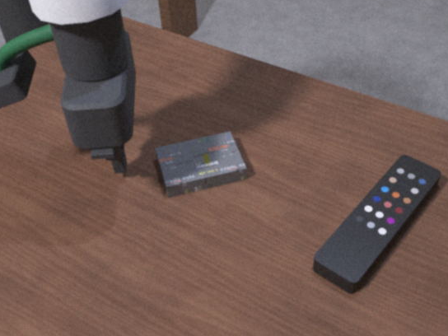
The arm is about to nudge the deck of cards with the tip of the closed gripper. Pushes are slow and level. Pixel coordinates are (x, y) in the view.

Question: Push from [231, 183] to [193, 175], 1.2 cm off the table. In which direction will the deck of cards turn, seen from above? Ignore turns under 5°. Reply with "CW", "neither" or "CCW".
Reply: CW

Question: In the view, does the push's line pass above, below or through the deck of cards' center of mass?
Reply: Below it

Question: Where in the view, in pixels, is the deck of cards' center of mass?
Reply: [200, 163]

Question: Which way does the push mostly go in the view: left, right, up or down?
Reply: left
